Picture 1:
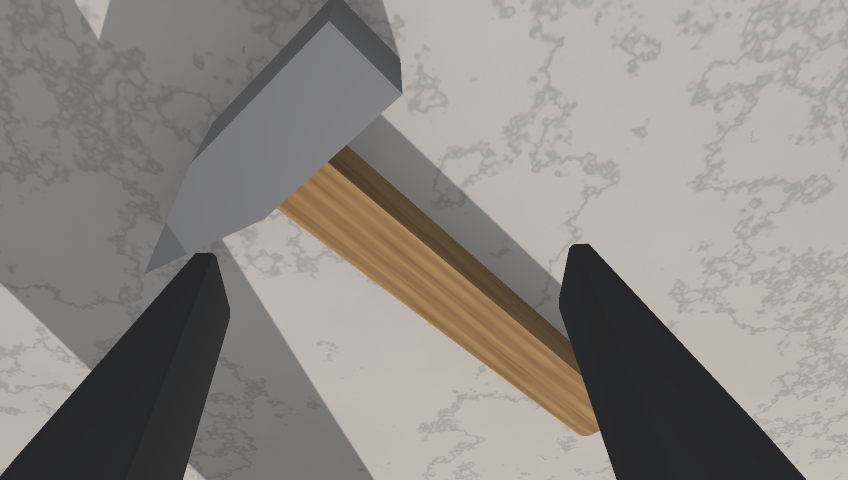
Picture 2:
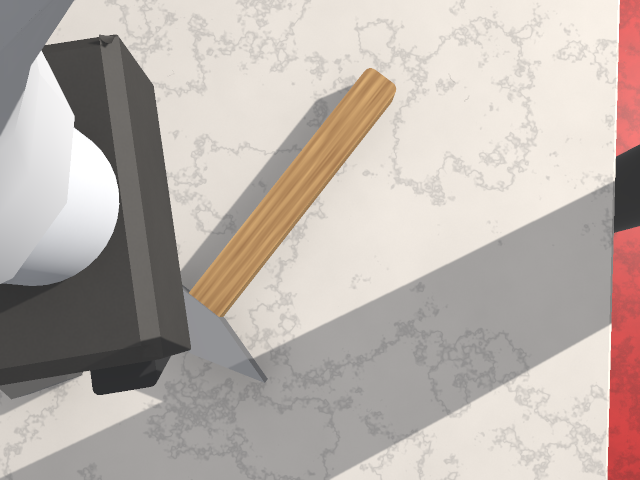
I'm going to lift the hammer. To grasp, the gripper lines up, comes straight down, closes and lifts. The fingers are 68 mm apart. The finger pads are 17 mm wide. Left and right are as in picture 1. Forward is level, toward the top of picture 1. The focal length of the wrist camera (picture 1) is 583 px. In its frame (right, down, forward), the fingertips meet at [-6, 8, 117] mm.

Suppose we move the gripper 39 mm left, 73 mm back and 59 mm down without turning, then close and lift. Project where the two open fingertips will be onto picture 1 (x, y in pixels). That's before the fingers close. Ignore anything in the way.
[190, 333] and [384, 327]

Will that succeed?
No.

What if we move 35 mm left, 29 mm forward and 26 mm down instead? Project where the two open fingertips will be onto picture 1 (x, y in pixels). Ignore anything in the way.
[45, 92] and [386, 88]

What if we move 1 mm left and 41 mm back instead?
[255, 412] and [536, 402]

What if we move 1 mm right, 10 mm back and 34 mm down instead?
[263, 225] and [528, 219]

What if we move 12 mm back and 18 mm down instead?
[251, 269] and [537, 262]

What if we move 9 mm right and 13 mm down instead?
[278, 243] and [589, 235]

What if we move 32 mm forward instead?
[183, 138] and [590, 132]

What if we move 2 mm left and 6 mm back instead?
[221, 307] and [551, 298]
